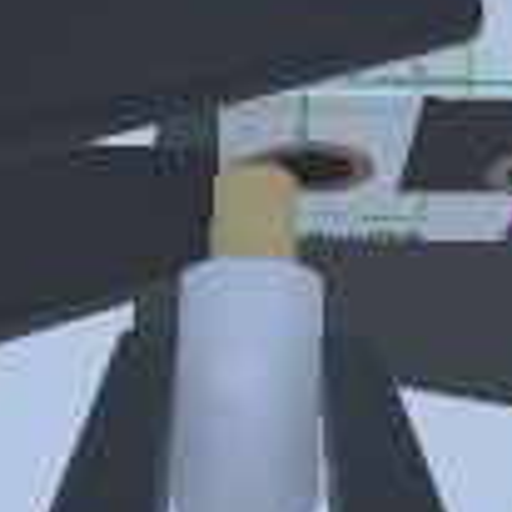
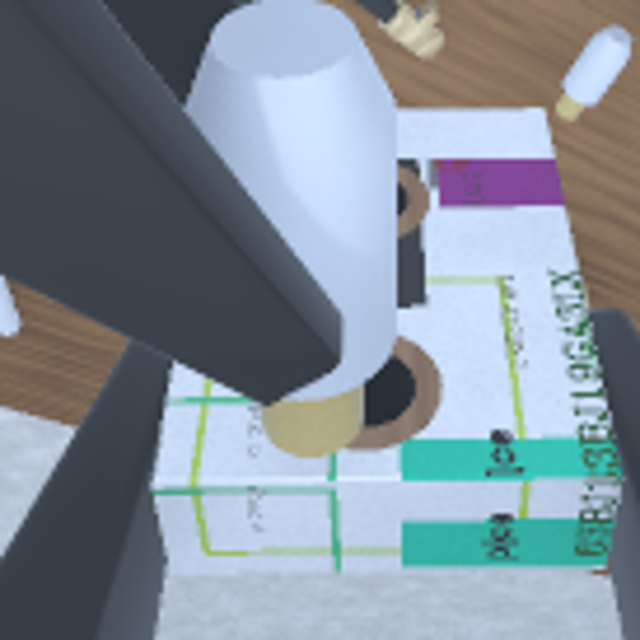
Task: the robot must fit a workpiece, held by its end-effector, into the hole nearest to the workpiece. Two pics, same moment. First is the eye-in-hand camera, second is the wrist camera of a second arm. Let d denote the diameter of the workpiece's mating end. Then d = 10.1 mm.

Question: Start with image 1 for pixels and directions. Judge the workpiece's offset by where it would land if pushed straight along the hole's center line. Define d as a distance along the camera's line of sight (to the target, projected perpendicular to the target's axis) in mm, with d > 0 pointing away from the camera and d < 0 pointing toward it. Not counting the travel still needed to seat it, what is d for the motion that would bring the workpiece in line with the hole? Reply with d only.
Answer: 5.1
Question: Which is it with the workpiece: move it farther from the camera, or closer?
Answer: Move it farther from the camera, 5.1 mm.
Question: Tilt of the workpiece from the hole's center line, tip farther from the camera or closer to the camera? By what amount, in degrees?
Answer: 0°
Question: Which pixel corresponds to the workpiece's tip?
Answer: [256, 170]
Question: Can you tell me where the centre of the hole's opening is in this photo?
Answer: [311, 168]
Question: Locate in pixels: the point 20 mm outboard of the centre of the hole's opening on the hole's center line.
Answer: [311, 322]
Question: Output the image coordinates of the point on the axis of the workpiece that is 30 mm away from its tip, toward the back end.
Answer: [247, 418]
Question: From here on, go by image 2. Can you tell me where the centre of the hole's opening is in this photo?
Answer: [364, 387]
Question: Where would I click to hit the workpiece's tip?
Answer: [313, 424]
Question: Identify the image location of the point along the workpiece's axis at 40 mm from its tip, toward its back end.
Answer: [288, 96]
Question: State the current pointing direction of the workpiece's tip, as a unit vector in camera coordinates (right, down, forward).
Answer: [0.01, 0.78, 0.63]
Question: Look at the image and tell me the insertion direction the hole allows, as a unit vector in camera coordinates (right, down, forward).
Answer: [0.01, 0.79, 0.62]
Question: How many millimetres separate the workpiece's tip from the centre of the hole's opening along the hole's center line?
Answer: 2.6 mm
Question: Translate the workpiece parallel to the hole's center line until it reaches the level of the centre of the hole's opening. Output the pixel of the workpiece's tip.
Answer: [314, 441]
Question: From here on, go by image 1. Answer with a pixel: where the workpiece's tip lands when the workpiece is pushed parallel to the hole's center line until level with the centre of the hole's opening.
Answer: [256, 151]
